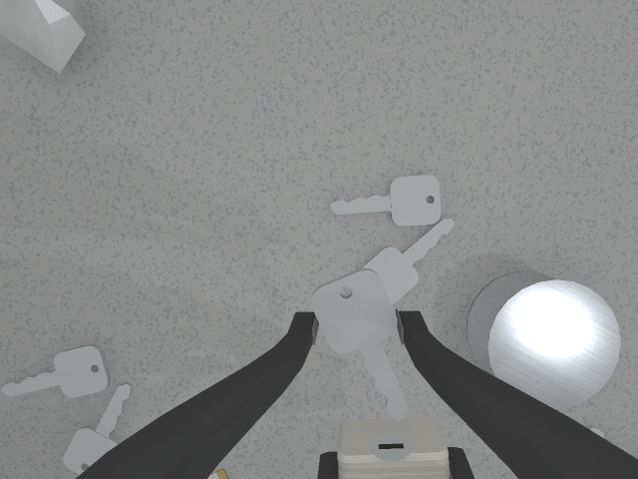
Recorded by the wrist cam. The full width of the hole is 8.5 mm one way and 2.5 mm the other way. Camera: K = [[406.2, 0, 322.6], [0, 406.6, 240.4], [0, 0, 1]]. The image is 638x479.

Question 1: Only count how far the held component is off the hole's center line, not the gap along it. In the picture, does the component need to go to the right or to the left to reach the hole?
It needs to go to the left.
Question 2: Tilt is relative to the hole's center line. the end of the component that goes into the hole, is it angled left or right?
right
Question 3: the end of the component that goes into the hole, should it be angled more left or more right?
left
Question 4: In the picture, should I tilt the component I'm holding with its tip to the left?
Yes
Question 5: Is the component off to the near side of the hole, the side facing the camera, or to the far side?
far
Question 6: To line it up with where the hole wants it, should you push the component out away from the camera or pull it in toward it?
Pull in
